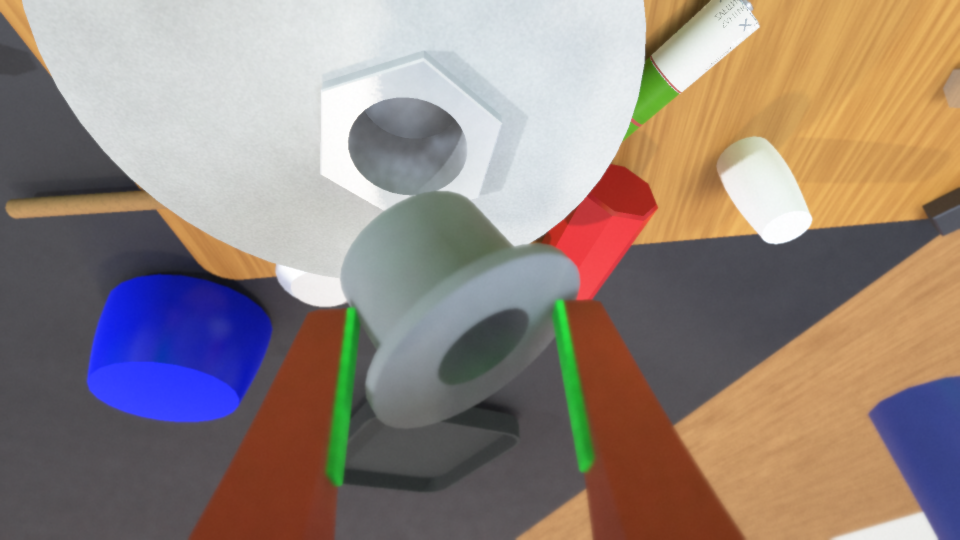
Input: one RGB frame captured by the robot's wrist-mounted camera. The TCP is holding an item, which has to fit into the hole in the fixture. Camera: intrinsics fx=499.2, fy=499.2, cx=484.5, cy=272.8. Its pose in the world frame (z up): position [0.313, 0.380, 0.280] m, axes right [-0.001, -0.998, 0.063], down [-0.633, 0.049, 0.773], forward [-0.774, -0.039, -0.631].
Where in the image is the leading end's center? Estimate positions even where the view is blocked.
[415, 256]
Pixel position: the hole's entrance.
[408, 150]
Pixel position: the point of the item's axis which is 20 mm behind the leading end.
[483, 346]
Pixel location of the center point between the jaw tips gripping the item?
[457, 311]
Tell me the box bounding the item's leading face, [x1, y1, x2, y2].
[340, 191, 480, 313]
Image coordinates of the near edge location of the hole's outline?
[410, 97]
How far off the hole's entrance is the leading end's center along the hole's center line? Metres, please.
0.040 m
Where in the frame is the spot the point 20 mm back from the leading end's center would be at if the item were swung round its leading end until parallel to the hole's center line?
[411, 366]
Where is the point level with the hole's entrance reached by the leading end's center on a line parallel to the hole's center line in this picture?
[420, 114]
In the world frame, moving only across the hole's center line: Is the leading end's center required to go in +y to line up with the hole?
yes
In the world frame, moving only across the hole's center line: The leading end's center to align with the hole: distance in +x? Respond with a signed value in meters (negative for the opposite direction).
-0.009
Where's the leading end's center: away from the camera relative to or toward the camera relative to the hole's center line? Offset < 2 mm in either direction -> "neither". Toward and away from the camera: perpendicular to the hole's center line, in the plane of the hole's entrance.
toward
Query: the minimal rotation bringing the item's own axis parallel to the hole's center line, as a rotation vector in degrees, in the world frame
[-30, 1, 0]
